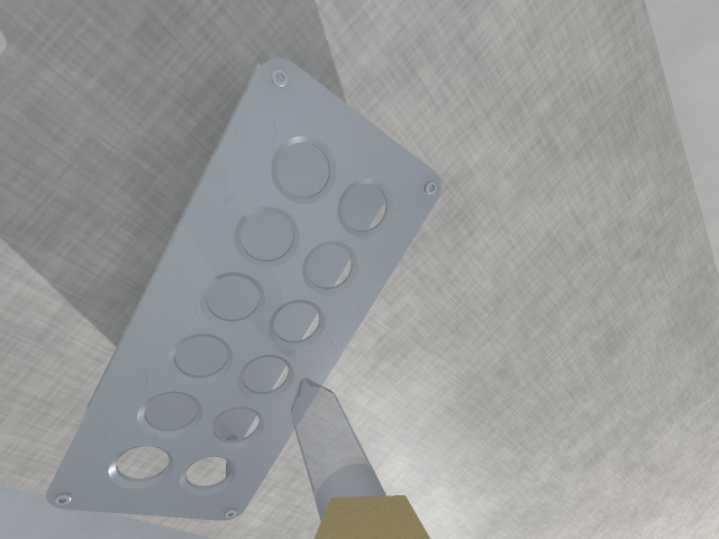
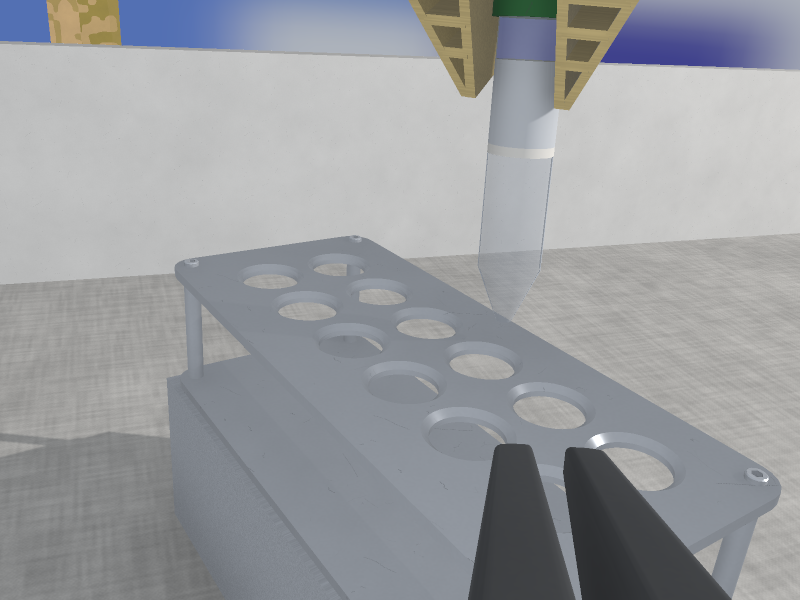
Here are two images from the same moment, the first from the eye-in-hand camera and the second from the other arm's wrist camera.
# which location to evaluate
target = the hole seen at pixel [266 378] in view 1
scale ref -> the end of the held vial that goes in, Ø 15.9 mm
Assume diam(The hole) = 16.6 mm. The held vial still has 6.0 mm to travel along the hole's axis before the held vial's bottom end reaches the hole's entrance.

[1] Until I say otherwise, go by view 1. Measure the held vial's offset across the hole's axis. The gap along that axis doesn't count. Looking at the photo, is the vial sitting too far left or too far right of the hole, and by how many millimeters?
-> Too far right, 13 mm

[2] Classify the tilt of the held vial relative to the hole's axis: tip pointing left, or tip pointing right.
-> left

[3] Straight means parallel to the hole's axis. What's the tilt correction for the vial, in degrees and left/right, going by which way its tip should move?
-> 4° right

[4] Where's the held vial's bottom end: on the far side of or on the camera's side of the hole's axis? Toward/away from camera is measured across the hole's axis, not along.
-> far side

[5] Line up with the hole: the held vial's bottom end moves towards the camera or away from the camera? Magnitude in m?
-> towards, 0.002 m

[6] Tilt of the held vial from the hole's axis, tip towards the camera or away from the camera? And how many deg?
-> away, 3°

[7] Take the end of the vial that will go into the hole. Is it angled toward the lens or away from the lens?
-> Away from the lens
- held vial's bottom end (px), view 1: (304, 382)
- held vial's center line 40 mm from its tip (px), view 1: (340, 472)
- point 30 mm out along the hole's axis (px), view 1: (274, 443)
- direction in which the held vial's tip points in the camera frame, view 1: [-0.37, -0.29, 0.88]
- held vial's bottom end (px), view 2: (503, 319)
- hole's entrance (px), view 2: (482, 359)
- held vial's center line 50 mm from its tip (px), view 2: (523, 124)
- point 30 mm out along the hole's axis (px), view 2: (497, 246)
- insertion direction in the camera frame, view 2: [-0.07, 0.91, 0.40]
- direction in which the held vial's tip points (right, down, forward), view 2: [-0.05, 0.94, 0.33]
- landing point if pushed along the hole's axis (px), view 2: (500, 340)
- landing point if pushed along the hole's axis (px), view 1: (301, 372)

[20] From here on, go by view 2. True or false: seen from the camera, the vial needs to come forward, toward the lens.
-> True

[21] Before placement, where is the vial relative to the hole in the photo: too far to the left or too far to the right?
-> It's too far to the right.
